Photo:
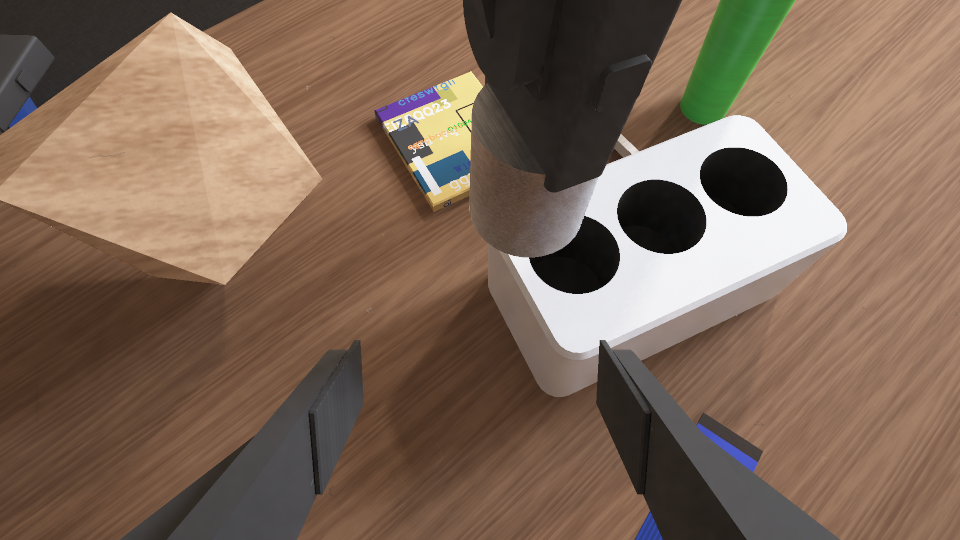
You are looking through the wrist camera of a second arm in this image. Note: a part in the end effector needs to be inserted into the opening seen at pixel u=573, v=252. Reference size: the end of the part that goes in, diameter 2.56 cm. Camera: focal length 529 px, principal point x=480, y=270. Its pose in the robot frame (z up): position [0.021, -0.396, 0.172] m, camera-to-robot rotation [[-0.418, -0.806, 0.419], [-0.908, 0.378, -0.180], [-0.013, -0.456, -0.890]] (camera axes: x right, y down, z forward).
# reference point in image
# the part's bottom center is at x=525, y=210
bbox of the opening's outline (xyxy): [528, 214, 619, 293]
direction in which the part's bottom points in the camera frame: [-0.03, 0.47, 0.88]
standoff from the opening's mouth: 30.5 mm
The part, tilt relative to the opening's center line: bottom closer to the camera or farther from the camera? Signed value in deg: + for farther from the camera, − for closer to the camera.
-1
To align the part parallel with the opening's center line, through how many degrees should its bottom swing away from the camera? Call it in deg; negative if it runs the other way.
+1
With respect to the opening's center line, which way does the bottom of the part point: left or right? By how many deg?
2° left
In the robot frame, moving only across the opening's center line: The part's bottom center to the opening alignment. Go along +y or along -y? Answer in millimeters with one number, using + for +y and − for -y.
-17.0
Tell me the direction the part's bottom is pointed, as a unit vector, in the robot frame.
[0.01, 0.05, -1.00]
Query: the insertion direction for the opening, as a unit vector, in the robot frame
[0.00, 0.00, -1.00]
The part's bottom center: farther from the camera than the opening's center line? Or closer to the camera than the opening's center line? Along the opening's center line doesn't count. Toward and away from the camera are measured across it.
closer
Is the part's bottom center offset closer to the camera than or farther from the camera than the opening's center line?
closer
